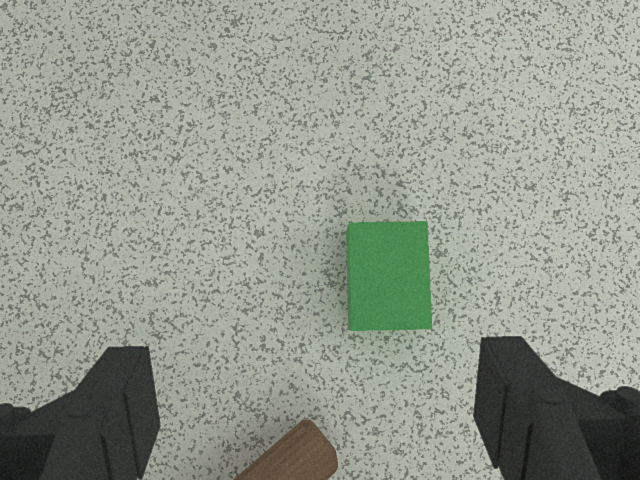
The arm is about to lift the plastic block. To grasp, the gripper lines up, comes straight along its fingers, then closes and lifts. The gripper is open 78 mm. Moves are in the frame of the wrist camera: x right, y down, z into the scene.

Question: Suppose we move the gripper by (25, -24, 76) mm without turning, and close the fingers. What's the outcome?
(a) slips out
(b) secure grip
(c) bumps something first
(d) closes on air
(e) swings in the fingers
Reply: b

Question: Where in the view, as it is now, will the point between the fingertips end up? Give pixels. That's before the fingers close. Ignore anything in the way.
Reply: (385, 269)
